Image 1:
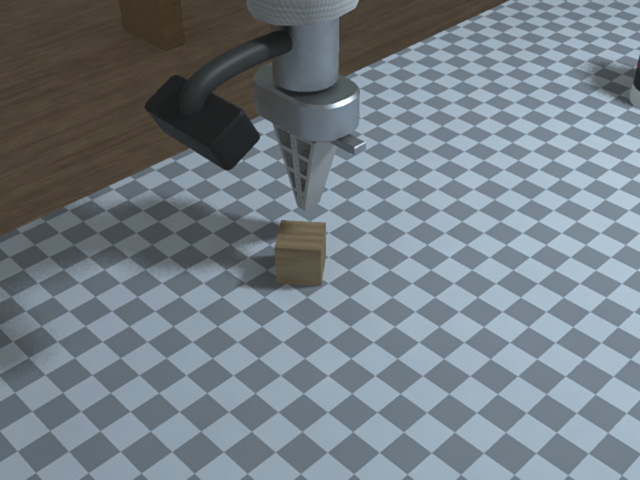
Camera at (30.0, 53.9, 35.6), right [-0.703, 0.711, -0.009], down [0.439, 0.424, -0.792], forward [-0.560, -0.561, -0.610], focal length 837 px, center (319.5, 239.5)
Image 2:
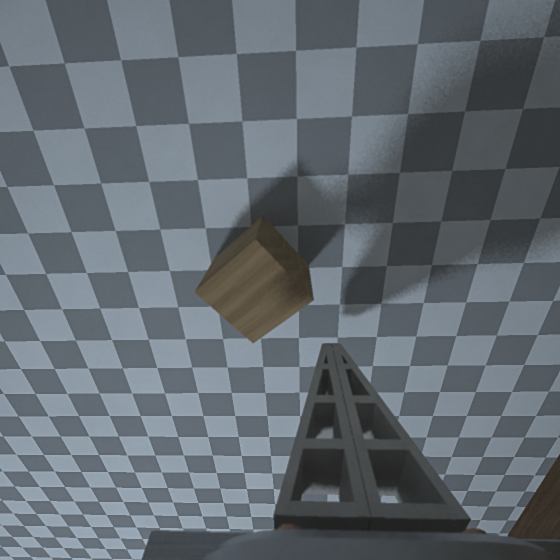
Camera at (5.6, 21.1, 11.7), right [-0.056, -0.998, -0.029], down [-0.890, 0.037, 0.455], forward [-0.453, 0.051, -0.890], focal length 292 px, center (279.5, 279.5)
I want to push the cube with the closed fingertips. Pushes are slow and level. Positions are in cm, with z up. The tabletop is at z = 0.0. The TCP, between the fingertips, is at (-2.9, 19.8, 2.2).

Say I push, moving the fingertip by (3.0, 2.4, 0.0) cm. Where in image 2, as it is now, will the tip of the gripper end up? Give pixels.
(267, 296)

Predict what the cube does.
It slides along with almost no turn.
